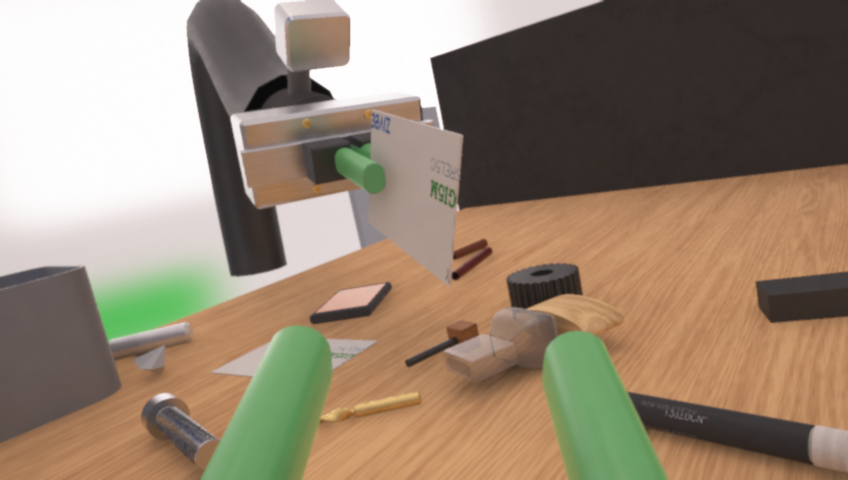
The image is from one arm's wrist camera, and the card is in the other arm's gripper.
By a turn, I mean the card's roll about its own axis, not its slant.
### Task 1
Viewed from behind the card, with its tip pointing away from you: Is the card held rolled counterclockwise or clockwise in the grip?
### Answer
Counterclockwise

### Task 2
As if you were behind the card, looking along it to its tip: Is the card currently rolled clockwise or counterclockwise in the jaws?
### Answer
Counterclockwise

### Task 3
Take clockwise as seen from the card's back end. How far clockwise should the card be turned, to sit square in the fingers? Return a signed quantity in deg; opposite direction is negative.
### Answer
9

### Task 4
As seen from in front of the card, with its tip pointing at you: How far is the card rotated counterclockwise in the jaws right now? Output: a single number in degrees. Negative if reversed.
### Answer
-9
